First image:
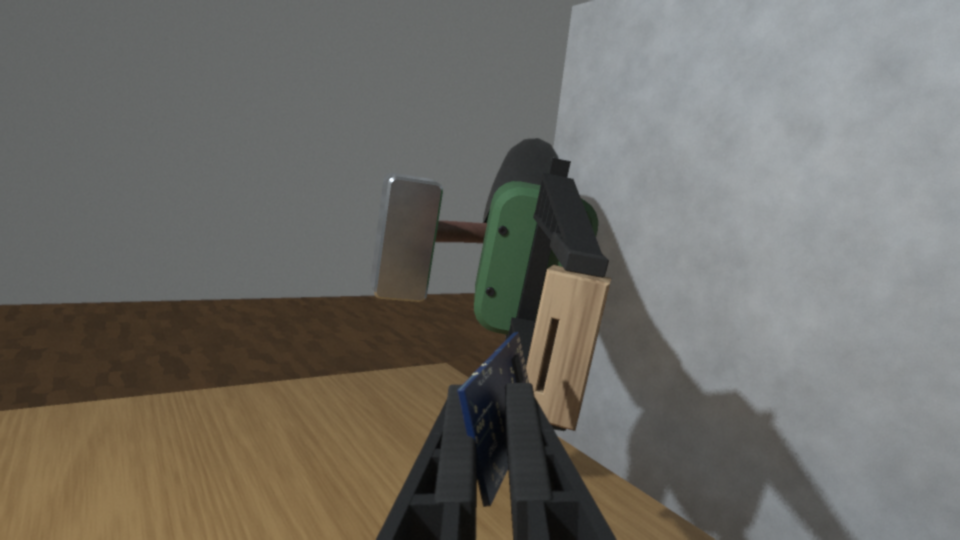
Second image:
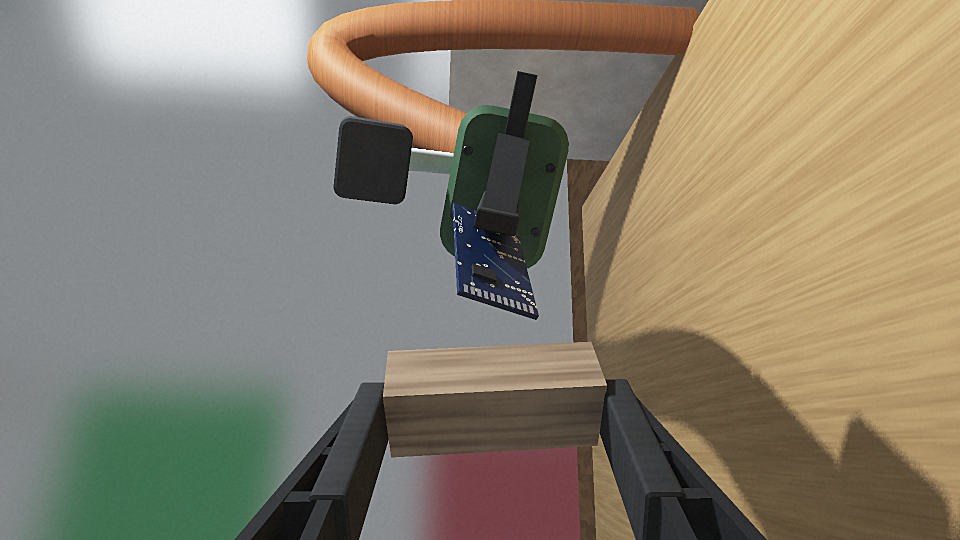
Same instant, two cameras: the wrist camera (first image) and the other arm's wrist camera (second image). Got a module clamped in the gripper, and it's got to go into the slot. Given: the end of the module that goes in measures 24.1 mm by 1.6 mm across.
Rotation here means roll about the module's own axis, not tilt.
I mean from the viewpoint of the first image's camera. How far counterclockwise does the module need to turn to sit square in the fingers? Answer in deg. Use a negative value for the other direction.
-11
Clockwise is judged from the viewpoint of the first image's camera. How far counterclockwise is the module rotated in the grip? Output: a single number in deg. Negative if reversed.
11
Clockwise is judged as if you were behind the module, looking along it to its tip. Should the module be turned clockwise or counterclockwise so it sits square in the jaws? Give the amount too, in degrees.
11 degrees clockwise
